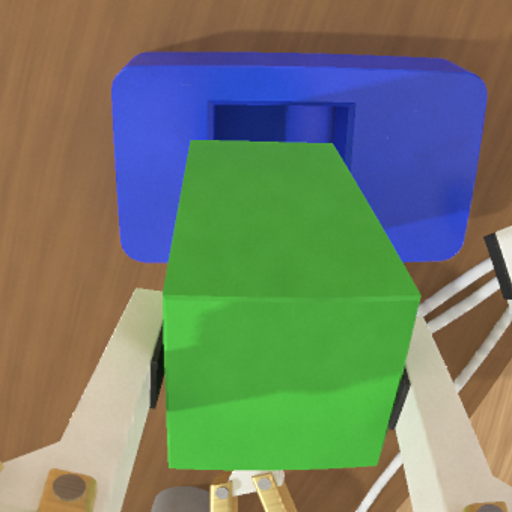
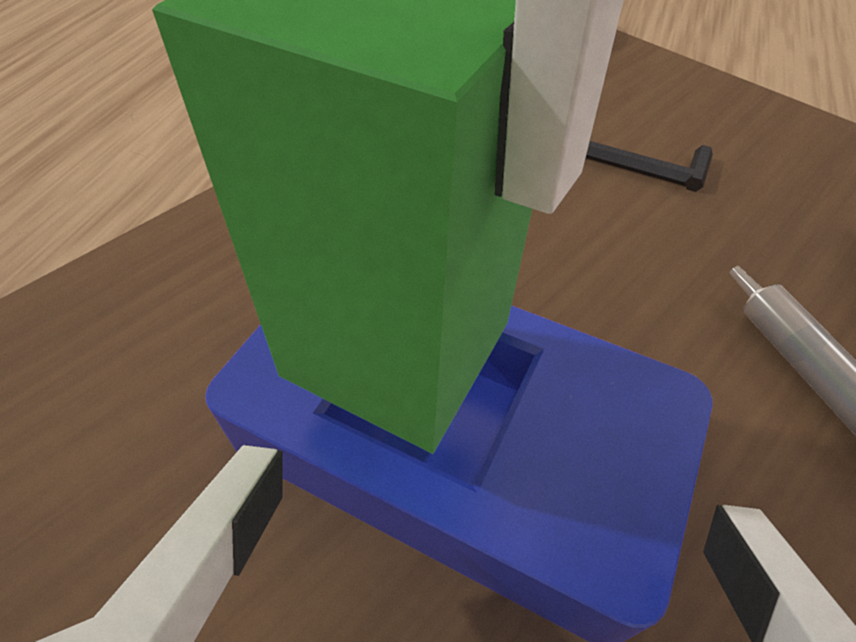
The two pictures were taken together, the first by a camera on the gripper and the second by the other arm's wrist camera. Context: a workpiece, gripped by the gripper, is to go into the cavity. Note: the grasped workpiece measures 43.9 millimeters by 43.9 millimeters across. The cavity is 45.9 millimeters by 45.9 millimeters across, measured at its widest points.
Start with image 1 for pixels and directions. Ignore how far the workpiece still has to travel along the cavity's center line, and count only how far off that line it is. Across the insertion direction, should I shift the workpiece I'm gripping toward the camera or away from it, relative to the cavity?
I should shift it toward the camera.
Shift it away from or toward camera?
Toward
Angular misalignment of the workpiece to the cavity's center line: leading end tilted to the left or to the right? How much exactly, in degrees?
left, 1°
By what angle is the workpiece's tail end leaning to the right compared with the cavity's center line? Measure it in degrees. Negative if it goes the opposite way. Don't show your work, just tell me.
1
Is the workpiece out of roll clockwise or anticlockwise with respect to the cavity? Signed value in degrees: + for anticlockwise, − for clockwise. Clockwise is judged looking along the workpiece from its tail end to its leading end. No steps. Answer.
-1
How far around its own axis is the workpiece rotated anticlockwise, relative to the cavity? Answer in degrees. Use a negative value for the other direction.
-1
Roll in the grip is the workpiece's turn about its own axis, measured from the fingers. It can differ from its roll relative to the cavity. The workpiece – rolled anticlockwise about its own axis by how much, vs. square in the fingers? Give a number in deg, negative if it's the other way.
4
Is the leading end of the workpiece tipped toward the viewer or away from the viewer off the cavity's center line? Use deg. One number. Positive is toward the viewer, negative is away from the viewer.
-1
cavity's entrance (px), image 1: [279, 171]
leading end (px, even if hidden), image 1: [258, 206]
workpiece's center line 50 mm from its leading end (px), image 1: [270, 289]
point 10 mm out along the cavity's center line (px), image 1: [282, 182]
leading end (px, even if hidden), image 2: [398, 349]
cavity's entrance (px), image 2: [433, 379]
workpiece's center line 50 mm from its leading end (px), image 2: [392, 199]
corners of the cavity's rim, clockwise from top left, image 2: [401, 297], [535, 351], [473, 483], [322, 410]
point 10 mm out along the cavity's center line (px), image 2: [433, 360]
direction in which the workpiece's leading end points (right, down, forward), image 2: [-0.02, 0.62, 0.79]
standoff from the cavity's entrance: 17.1 mm
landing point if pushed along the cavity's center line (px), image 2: [400, 383]
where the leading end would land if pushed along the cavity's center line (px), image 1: [256, 186]
